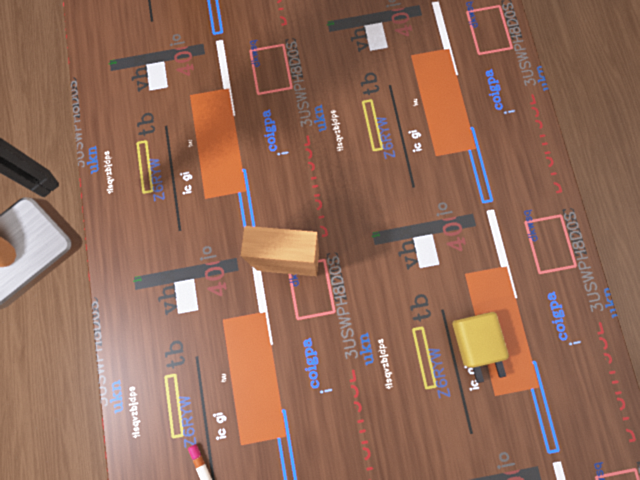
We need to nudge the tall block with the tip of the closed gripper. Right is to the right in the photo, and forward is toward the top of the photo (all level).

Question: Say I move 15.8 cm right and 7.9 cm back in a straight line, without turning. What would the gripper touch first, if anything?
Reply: Nothing
